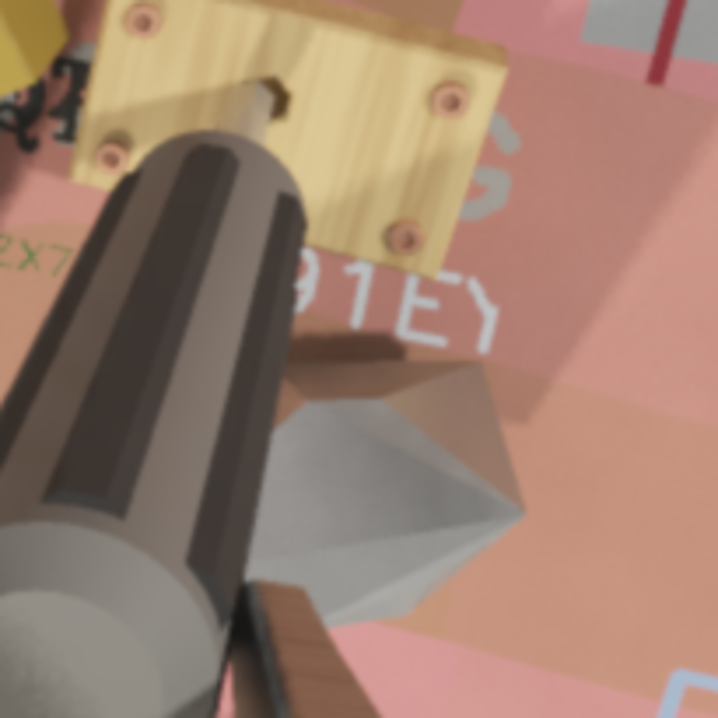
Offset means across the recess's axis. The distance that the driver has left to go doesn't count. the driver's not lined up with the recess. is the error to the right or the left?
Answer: to the left
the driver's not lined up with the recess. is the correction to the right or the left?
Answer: to the right
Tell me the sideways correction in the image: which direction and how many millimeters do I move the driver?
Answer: Right, 2 mm
